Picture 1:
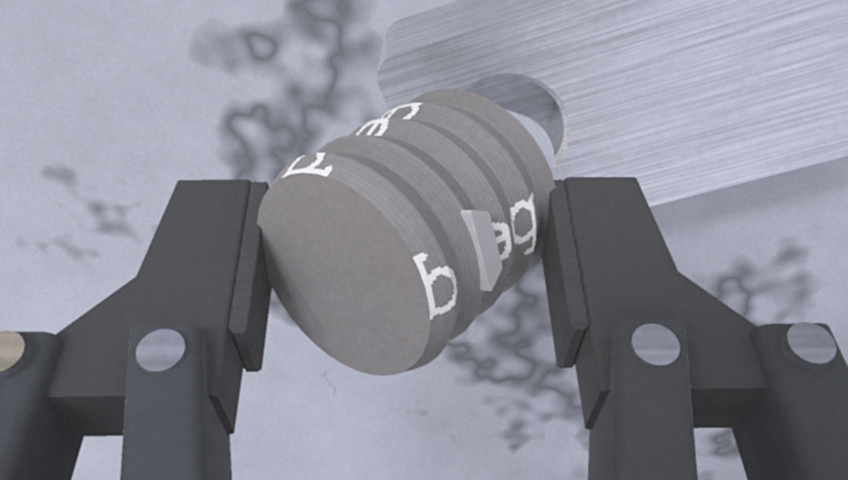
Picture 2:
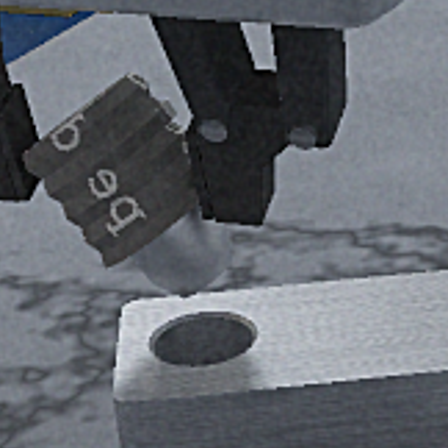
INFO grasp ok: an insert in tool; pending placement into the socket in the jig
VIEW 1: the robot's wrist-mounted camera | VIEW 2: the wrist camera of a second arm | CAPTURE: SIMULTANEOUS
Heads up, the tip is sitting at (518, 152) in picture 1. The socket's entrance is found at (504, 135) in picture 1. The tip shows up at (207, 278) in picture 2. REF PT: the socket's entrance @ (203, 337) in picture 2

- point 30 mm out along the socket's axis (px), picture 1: (519, 247)
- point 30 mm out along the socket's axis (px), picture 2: (185, 188)
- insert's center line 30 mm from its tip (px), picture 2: (105, 147)
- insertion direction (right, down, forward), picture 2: [0.05, 0.91, 0.41]
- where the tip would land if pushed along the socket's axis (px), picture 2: (213, 330)
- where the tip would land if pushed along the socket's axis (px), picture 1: (512, 118)
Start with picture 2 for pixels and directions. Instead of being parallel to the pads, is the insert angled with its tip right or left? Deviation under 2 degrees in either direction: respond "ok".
right
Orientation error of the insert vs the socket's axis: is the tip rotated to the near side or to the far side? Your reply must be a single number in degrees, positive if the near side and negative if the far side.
16.2
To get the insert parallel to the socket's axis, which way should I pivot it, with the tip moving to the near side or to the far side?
far side
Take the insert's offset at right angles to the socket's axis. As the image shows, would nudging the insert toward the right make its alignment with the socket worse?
Yes
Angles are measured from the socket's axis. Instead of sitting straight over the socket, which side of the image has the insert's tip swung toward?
Right
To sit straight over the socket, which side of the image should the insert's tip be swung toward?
Left
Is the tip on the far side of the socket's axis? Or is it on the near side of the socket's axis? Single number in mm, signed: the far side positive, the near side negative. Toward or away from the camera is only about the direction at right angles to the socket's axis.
2.2
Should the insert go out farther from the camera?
No
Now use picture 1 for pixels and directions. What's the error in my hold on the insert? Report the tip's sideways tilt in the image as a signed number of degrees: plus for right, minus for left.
33.5°
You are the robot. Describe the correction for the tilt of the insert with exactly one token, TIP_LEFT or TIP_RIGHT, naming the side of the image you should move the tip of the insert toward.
TIP_LEFT
